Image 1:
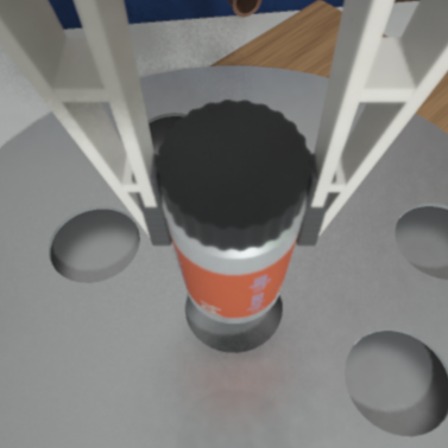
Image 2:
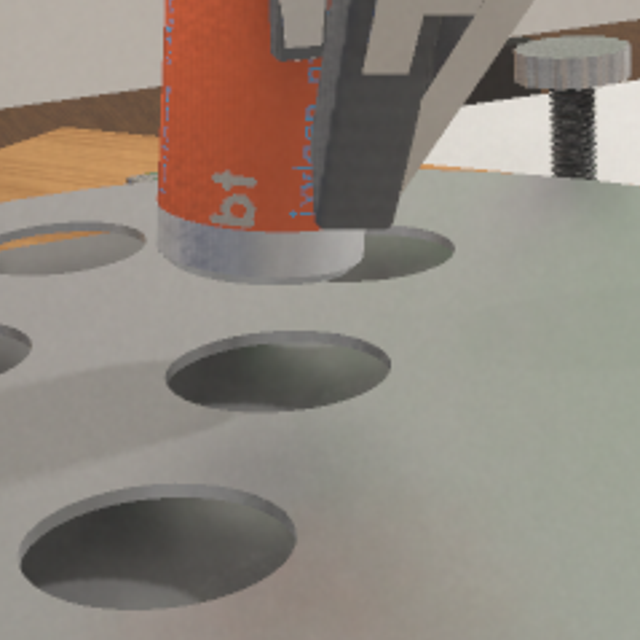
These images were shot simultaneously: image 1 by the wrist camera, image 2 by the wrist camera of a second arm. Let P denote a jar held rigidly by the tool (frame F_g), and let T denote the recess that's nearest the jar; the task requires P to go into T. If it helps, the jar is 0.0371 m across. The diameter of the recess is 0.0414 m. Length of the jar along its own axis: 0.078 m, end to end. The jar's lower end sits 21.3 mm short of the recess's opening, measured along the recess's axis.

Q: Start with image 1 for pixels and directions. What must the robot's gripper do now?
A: Tilt the jar's tail end 7.1° farther from the camera, pivoting on its bottom. Shift the jar 2.0 mm closer to the camera. Then guide it straight in.
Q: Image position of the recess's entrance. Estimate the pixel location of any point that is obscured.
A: (233, 305)
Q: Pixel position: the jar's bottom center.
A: (233, 277)
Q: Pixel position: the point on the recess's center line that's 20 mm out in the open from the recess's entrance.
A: (233, 284)
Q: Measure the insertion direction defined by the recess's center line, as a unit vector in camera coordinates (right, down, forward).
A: [0.00, 0.52, 0.86]
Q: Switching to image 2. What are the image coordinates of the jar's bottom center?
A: (258, 258)
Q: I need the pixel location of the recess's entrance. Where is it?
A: (277, 369)
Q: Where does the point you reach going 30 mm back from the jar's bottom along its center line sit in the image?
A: (267, 93)
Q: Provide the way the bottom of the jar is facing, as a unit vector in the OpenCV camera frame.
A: [-0.04, 0.97, 0.26]
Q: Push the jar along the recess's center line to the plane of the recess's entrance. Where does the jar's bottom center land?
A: (266, 370)
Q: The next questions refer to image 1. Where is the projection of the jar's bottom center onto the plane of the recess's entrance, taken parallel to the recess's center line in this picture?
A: (233, 300)
